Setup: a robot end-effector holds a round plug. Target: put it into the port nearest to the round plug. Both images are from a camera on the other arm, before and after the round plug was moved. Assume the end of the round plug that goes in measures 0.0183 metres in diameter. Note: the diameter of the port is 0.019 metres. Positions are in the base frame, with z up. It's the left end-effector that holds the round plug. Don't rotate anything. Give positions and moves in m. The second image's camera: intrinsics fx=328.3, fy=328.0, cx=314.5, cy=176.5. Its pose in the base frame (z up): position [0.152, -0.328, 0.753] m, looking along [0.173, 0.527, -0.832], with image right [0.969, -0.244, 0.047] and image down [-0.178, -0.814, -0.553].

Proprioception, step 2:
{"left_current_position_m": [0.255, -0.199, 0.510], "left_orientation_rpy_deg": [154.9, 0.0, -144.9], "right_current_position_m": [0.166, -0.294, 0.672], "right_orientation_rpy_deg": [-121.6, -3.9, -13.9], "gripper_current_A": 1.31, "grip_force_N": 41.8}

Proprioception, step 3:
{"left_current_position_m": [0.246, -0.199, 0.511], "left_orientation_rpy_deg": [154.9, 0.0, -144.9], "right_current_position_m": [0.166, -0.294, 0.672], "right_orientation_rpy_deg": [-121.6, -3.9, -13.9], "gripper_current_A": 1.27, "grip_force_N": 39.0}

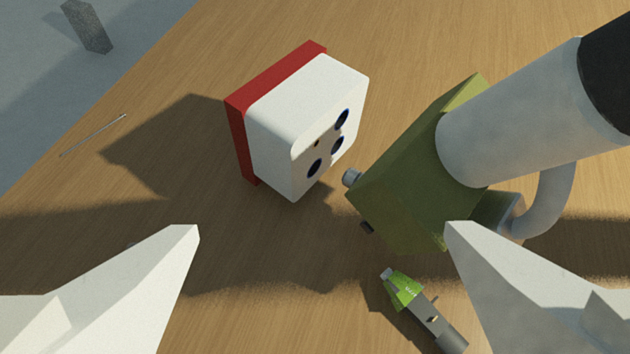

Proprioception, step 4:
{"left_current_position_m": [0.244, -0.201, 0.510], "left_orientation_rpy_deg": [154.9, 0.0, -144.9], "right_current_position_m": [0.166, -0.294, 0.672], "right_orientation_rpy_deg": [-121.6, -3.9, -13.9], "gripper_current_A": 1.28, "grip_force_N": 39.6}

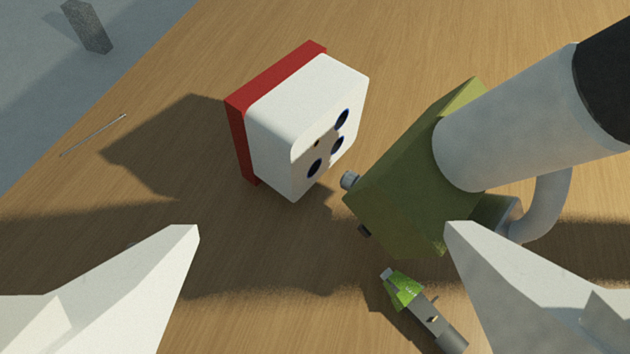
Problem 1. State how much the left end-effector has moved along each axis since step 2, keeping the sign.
[-0.011, -0.002, 0.000]
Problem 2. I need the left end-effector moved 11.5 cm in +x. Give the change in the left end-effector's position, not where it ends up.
[0.115, 0.000, 0.000]
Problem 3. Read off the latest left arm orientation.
[154.9, 0.0, -144.9]
